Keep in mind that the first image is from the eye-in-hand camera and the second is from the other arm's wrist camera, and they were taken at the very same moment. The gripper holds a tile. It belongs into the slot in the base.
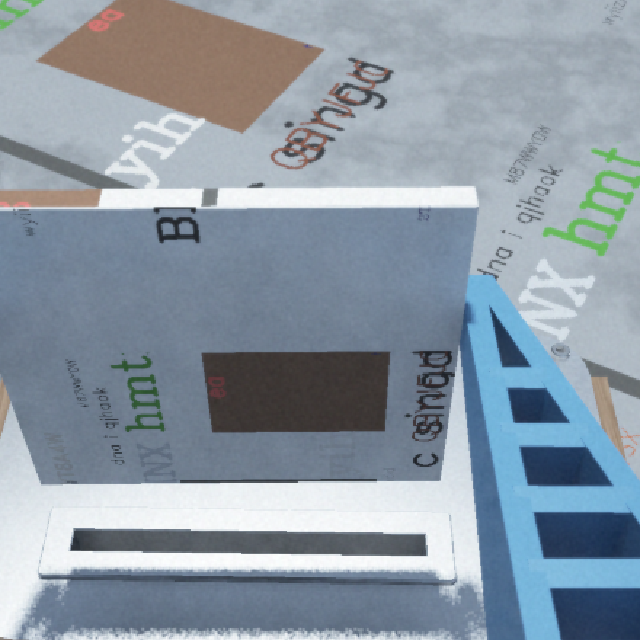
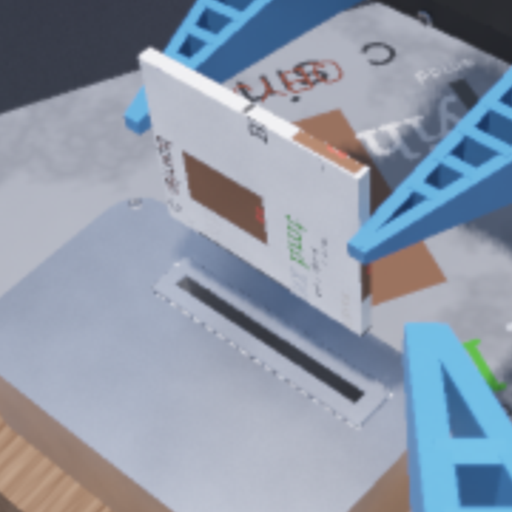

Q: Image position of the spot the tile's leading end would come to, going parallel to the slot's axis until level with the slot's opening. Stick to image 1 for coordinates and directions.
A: [247, 554]

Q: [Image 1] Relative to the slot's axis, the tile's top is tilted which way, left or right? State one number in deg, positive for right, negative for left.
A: -1

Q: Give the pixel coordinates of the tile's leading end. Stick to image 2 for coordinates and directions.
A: [266, 268]

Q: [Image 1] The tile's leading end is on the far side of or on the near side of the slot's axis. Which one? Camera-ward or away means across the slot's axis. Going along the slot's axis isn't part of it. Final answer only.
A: Near side

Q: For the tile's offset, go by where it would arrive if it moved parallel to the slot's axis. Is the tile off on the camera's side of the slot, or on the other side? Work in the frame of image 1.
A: the camera's side

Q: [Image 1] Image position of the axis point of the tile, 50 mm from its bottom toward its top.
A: [215, 234]

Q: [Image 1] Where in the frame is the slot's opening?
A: [249, 542]

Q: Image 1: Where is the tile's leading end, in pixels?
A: [241, 474]

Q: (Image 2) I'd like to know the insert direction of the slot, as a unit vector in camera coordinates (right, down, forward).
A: [0.04, 0.55, 0.83]

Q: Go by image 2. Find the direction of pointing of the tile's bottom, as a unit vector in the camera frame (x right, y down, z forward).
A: [0.03, 0.52, 0.85]

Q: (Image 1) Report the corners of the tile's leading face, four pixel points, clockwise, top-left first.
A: [45, 466], [438, 463], [440, 481], [41, 485]

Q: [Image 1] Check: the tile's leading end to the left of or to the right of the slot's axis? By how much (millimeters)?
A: Left, 0.5 mm

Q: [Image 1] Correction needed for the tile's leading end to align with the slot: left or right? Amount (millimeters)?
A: Right, 0.5 mm

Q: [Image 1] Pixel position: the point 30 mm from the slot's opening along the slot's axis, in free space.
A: [243, 444]

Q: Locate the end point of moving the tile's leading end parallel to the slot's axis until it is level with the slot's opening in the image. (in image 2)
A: [273, 330]

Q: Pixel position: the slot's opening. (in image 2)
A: [266, 336]

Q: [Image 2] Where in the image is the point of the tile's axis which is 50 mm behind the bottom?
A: [249, 126]

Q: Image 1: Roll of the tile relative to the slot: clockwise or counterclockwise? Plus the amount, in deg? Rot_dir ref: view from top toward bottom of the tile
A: Counterclockwise, 1 degree

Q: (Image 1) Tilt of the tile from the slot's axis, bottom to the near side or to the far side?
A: Near side

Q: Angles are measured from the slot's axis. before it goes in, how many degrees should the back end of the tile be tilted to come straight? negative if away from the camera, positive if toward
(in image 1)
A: +2°

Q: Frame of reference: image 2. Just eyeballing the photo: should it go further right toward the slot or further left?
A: It should go further left.

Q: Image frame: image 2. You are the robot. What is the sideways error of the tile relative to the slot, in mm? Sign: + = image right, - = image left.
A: +2.0 mm
